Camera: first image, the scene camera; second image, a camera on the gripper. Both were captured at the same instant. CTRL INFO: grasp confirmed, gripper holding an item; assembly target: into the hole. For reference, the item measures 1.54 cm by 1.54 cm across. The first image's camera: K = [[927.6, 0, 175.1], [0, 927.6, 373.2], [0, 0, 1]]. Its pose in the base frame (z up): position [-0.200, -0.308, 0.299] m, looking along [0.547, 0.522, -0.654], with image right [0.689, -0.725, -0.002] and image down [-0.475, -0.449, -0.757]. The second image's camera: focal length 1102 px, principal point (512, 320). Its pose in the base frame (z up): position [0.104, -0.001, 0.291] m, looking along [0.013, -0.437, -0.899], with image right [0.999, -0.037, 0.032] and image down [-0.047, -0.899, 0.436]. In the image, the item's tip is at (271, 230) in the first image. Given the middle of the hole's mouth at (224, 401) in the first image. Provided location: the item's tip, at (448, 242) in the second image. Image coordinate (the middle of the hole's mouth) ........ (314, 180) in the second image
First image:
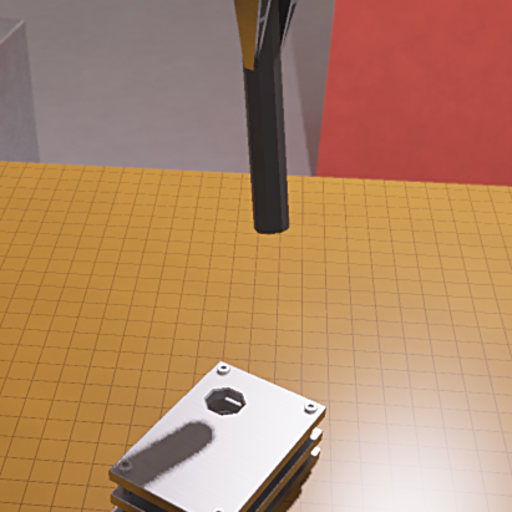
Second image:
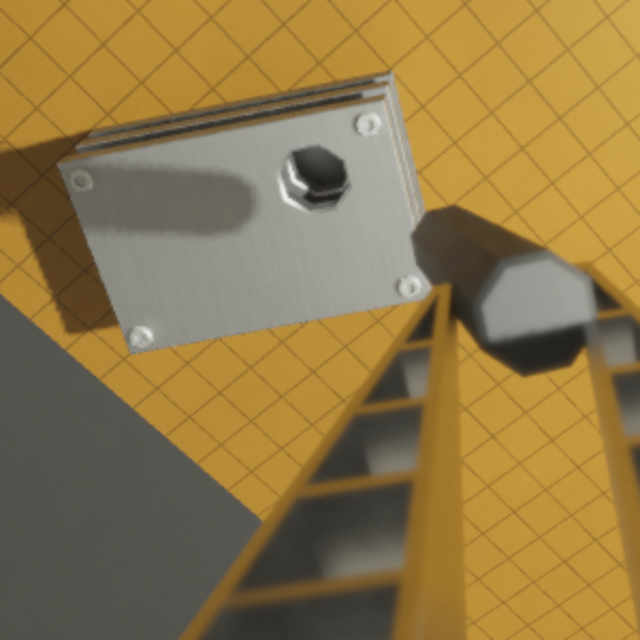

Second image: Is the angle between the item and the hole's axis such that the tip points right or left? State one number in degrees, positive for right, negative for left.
-3.3
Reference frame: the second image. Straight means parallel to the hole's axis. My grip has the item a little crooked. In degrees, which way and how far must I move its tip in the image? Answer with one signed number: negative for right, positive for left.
-3.3°
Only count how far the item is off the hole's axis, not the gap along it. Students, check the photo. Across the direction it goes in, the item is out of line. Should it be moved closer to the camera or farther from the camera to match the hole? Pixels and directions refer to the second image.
Farther
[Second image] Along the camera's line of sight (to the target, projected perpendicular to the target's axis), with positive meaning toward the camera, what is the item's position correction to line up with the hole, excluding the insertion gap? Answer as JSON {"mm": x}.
{"mm": -20.7}
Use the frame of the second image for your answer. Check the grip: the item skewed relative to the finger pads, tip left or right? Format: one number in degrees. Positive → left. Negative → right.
10.4
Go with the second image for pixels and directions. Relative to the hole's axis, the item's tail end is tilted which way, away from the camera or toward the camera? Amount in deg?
toward, 17.9°
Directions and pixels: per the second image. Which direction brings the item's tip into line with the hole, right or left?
left
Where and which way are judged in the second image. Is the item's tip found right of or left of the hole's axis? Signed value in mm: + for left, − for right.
-34.6
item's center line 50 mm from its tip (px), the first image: (265, 118)
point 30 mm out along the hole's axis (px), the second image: (298, 218)
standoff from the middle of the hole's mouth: 74.1 mm
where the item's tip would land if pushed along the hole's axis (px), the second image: (453, 141)
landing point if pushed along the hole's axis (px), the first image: (262, 355)
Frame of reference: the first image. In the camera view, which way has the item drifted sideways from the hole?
To the right
